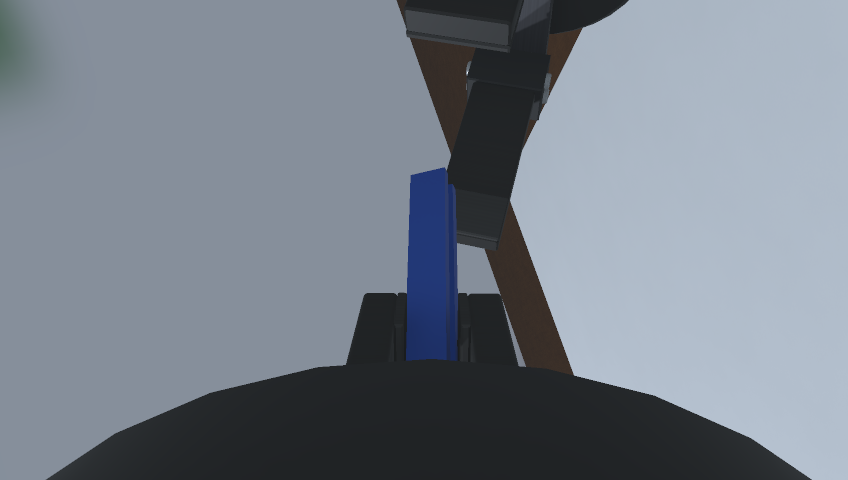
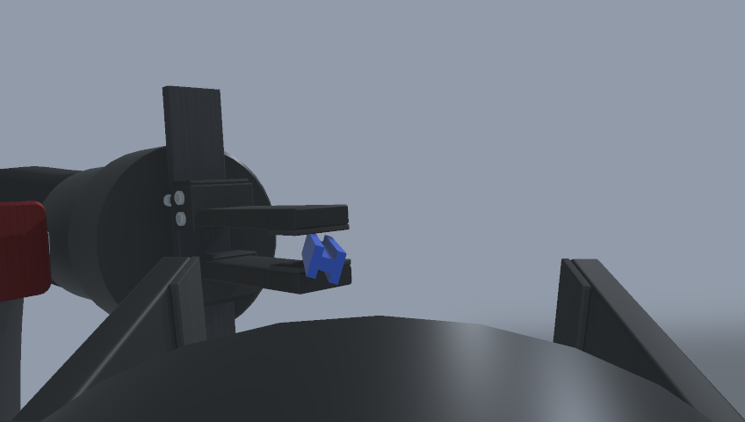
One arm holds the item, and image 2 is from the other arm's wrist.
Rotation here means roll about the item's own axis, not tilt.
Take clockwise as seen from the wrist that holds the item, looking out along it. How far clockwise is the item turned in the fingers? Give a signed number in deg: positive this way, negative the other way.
-19
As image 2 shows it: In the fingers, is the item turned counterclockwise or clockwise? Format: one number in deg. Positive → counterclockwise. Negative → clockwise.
-19
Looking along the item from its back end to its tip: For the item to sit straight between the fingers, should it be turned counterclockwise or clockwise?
Clockwise
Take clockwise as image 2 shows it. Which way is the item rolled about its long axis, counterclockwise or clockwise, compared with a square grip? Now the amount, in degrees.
19 degrees clockwise
